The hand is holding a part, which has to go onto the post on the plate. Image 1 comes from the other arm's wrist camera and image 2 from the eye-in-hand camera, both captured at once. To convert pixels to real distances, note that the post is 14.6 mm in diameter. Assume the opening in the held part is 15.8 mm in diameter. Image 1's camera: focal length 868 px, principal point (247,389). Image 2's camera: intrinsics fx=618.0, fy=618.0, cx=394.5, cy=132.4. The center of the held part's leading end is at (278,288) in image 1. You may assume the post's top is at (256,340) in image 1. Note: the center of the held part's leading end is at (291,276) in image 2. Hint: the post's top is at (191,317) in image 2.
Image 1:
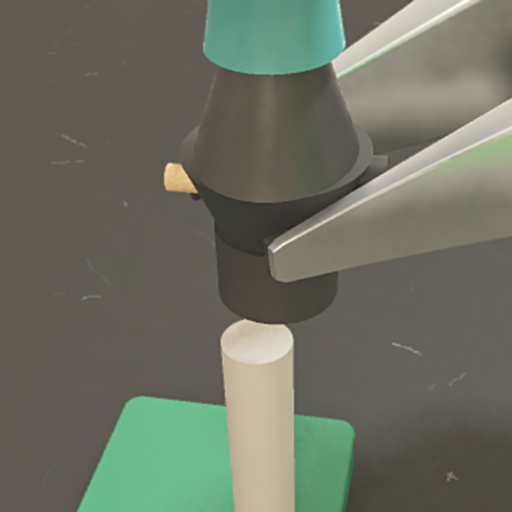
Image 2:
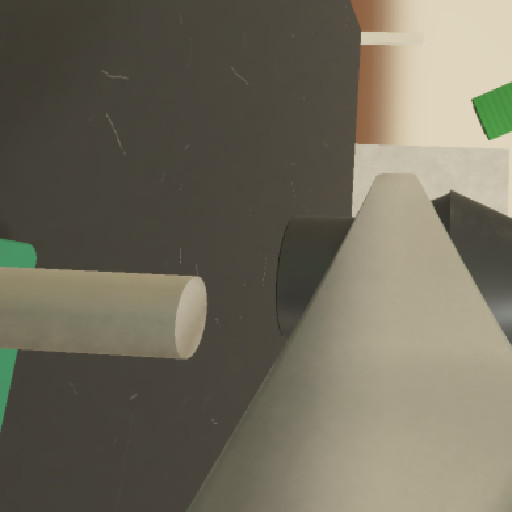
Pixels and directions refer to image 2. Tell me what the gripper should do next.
Move the part 8 mm toward the bottom of the picture and 6 mm away from the viewer. Then slide it straight on.

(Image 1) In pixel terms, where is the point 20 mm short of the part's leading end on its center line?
(276,189)

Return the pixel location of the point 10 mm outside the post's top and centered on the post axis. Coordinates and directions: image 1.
(254,300)

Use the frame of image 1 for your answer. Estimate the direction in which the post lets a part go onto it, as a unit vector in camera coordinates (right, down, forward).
[0.04, 0.73, 0.68]

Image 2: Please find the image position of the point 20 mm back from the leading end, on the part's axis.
(405,281)

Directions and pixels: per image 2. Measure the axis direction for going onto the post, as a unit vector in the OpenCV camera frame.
[-1.00, -0.03, 0.08]

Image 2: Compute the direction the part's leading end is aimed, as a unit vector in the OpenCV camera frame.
[-1.00, -0.02, 0.08]

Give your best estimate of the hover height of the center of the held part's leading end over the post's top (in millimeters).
19 mm

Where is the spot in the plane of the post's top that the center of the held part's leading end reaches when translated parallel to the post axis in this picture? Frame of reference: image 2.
(185,271)

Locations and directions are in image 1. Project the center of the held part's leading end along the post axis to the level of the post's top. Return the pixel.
(279,368)

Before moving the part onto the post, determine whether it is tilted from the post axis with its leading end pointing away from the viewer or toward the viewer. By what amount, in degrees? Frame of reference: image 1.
away, 0.5°
